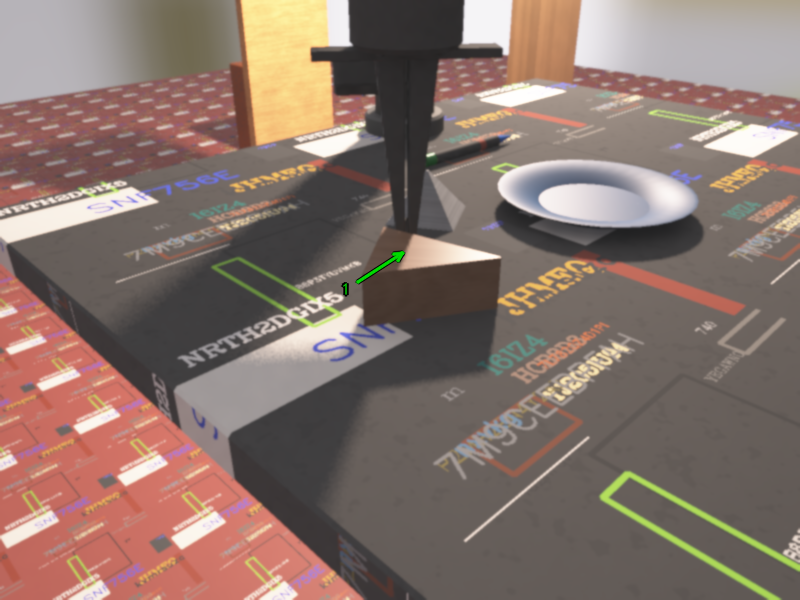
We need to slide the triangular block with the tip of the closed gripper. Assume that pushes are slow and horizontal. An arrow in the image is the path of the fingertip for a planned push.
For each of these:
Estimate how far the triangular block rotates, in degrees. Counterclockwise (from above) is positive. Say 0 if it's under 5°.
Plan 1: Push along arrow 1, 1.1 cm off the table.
-18
